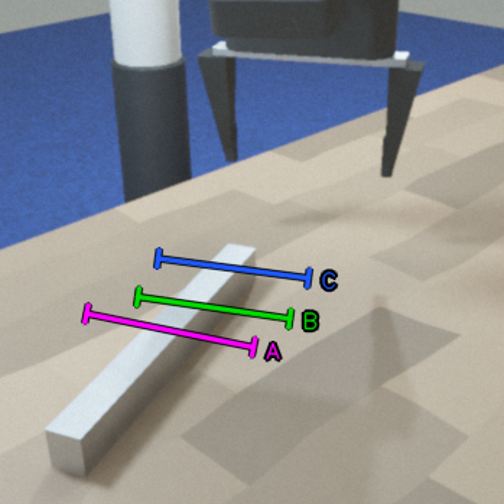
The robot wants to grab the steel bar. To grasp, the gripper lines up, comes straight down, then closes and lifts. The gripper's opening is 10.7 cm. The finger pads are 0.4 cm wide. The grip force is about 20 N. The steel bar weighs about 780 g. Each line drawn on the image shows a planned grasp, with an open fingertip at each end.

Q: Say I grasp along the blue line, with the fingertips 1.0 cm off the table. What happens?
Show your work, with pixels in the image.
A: Open fingertips: (158, 258) and (308, 278)
Way in: clear.
The fingers overlap it by 1.4 cm from their tips.
Width at the pads: 2.0 cm
Once gripped, the pads press on it about 5° from head-on.
Weight: about 780 g
Center of mass: (169, 341), 9.9 cm horizontally from the middle of where it's gripped
That's more twist than the pads can resist.
Answer: It swings in the fingers, since they grip too far from its center of mass.
